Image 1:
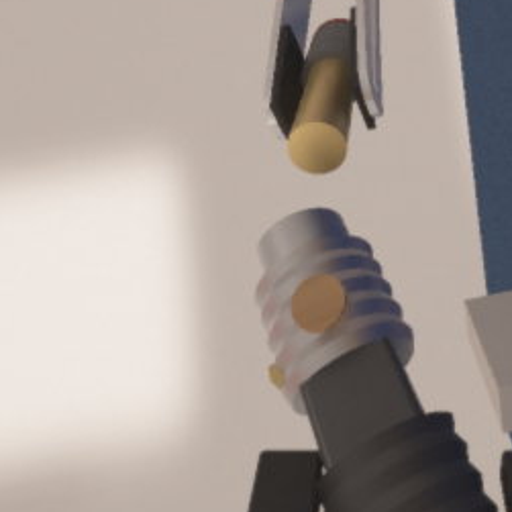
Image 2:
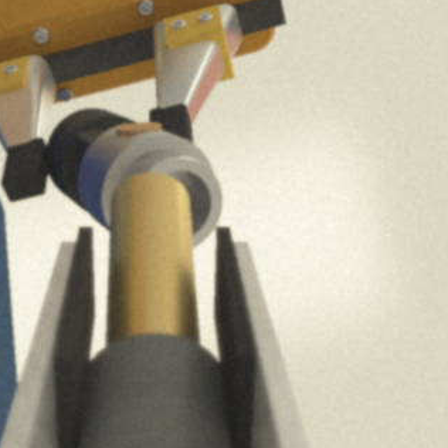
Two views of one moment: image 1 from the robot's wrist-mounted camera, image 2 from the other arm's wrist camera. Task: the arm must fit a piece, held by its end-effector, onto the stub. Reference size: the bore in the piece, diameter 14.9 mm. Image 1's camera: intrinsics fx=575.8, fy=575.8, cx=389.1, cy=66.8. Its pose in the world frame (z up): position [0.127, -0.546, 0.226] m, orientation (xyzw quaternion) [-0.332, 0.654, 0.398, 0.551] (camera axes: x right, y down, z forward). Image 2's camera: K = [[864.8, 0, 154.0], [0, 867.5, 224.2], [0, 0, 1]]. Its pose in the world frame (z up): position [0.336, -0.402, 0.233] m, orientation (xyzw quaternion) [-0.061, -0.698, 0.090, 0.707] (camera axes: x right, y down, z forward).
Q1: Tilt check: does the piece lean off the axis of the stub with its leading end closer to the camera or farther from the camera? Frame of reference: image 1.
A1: Closer
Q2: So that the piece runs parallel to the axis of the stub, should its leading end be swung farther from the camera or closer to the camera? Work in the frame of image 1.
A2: Farther
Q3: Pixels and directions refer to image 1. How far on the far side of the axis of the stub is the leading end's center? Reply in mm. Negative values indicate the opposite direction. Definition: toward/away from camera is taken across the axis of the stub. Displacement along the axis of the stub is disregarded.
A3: 13.9
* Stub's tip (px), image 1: (317, 148)
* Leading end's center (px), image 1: (300, 237)
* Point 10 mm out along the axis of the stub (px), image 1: (312, 171)
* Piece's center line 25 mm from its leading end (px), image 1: (340, 338)
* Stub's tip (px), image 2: (149, 204)
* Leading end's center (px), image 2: (178, 205)
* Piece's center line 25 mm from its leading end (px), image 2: (139, 183)
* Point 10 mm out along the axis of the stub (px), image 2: (149, 173)
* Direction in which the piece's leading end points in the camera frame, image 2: [0.34, 0.23, -0.91]
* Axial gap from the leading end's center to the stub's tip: 16.0 mm
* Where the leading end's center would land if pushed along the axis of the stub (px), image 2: (181, 256)
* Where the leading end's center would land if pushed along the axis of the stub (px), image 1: (309, 196)
